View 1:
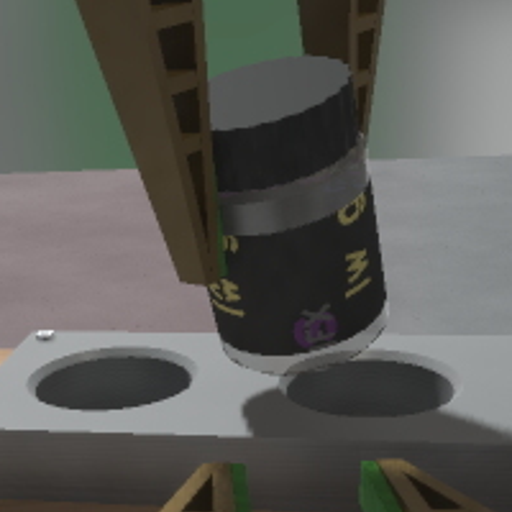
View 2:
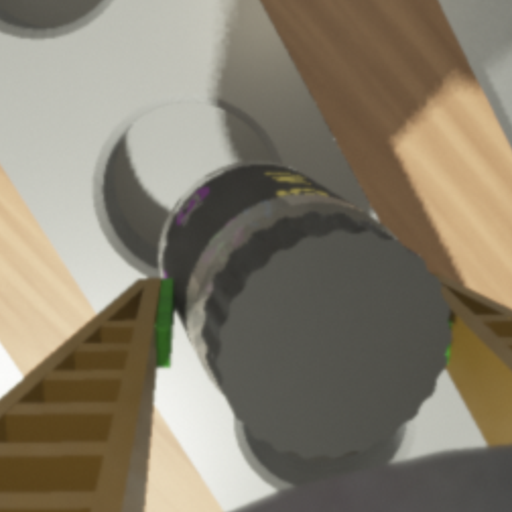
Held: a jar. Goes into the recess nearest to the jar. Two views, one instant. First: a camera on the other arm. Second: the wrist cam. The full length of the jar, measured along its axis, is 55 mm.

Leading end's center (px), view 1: (304, 332)
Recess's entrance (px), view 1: (369, 381)
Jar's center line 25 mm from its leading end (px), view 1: (285, 231)
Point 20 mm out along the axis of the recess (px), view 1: (371, 298)
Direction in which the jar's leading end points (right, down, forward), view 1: [0.24, 0.76, 0.61]
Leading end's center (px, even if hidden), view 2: (248, 250)
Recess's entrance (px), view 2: (188, 194)
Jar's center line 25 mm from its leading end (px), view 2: (281, 287)
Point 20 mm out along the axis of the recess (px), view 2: (179, 214)
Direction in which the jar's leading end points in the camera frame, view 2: [-0.17, -0.31, 0.93]
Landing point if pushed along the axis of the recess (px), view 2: (250, 233)
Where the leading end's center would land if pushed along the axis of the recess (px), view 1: (305, 391)
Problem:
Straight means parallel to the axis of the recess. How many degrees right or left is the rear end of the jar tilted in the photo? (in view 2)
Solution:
15° right.
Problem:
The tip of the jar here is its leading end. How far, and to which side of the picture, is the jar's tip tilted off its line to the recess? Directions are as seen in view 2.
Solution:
15° to the left
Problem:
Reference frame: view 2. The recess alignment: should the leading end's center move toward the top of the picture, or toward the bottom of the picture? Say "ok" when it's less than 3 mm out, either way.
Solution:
Up
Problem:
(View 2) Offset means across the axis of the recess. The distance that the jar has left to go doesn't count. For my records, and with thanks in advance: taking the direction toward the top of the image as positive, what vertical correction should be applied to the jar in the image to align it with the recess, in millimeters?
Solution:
+8.6 mm
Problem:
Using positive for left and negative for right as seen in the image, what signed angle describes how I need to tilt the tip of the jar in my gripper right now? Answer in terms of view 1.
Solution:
9°
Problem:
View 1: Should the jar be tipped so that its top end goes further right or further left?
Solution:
right
